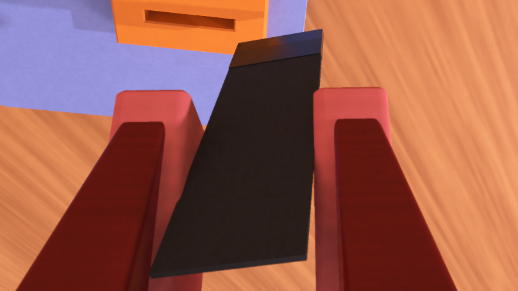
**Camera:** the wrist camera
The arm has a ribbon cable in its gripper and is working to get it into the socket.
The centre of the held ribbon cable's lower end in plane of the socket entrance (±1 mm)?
no
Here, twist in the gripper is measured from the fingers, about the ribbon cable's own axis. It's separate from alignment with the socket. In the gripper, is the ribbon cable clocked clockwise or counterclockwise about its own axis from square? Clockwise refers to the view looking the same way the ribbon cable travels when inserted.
counterclockwise
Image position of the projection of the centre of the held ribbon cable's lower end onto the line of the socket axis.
(183, 38)
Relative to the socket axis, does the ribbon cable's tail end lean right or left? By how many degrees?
left, 4°
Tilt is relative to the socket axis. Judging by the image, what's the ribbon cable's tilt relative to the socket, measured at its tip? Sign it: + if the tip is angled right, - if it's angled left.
4°
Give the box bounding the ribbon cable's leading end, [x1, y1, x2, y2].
[238, 28, 323, 49]
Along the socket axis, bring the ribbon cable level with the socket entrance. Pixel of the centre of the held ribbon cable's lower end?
(282, 21)
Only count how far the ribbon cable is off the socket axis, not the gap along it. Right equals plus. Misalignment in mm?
16.1 mm
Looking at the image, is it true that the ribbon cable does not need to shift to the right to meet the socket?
Yes
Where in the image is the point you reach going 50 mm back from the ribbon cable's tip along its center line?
(233, 237)
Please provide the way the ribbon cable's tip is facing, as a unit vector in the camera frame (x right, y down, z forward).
[0.04, -0.50, 0.86]
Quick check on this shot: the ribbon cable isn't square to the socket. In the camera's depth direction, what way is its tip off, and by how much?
Away from the camera, 11°
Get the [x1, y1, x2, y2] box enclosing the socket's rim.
[143, 10, 234, 30]
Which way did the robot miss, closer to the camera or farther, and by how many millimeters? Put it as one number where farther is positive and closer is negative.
-4.6 mm
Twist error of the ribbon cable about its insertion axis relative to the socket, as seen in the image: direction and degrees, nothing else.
counterclockwise 18°
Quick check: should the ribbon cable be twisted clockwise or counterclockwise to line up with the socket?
clockwise
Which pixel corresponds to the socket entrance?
(189, 20)
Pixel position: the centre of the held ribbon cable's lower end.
(280, 38)
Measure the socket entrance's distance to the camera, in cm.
10.8 cm
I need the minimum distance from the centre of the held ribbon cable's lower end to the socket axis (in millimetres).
16.7 mm
